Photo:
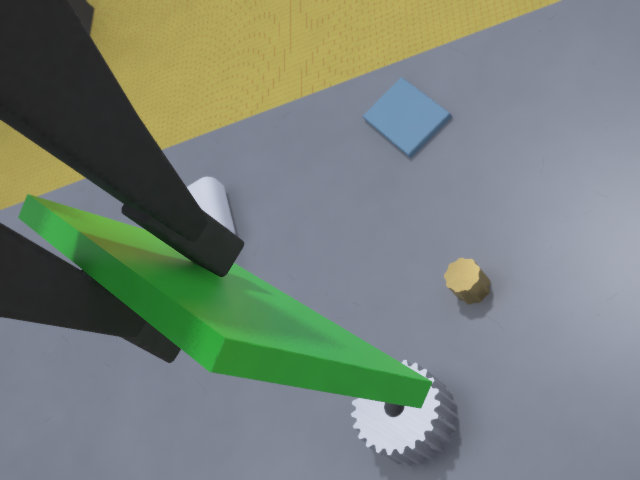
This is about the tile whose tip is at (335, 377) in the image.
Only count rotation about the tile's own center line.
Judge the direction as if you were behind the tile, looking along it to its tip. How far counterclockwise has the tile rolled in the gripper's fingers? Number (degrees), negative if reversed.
-15
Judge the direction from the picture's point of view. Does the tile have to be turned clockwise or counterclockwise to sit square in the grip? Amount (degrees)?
15° clockwise
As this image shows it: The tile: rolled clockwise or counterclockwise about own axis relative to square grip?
counterclockwise
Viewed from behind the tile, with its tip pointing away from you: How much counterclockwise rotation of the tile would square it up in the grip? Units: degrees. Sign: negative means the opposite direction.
15
